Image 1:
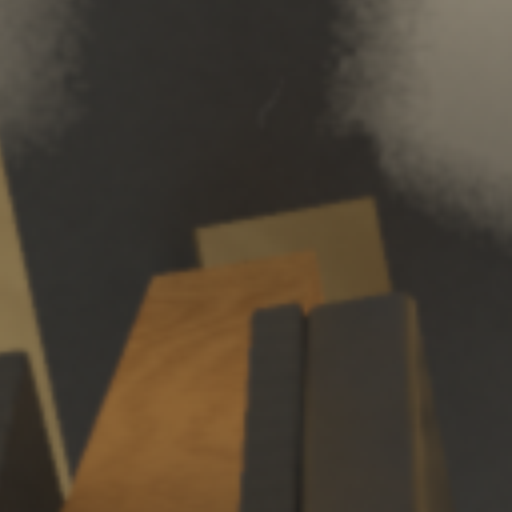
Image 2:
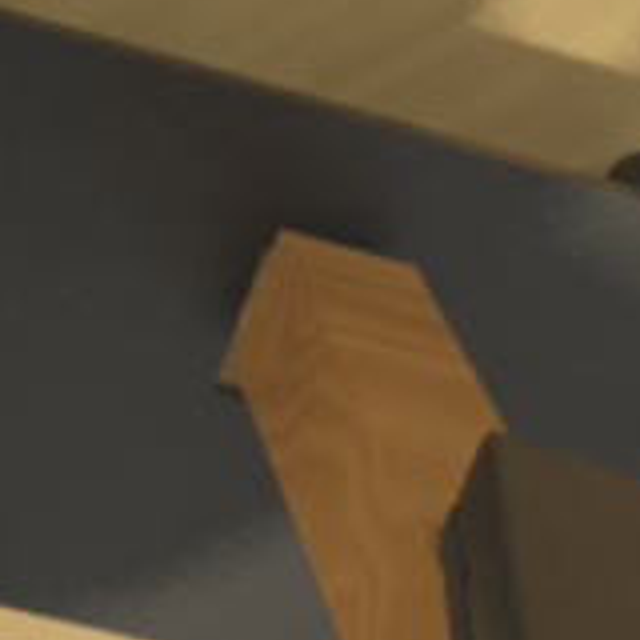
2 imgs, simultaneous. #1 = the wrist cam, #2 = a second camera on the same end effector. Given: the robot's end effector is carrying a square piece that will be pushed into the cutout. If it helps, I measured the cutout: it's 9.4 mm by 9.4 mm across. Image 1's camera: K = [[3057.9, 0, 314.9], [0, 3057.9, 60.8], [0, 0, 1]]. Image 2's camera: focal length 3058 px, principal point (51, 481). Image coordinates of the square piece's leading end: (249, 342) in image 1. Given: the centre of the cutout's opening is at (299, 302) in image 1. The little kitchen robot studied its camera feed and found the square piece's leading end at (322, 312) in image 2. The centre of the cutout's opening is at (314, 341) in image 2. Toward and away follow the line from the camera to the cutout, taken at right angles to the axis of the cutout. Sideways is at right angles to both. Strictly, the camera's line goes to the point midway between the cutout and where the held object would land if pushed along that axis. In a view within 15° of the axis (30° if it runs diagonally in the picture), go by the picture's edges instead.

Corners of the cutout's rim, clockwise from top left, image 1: (191, 230), (372, 197), (407, 374), (227, 406)
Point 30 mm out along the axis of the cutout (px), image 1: (267, 474)
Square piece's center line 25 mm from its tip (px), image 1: (216, 485)
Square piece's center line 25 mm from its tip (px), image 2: (418, 515)
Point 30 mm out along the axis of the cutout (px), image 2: (426, 587)
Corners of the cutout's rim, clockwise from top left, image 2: (266, 248), (417, 289), (360, 431), (211, 392)
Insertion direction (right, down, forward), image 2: [-0.11, -0.44, 0.89]
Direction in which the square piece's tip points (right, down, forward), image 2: [-0.11, -0.45, 0.89]
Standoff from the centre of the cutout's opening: 2.4 mm
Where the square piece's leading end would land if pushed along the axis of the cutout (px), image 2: (314, 296)
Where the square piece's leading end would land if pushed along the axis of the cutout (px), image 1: (251, 330)
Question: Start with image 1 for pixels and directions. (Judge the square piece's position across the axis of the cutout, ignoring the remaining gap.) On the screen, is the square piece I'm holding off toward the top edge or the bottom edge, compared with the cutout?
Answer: bottom
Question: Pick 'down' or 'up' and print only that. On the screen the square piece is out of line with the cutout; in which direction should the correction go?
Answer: up
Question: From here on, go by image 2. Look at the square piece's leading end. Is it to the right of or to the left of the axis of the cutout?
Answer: Right
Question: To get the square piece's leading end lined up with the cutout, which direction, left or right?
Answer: Left
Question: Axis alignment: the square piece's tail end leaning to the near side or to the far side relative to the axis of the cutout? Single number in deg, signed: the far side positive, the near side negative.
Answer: 0
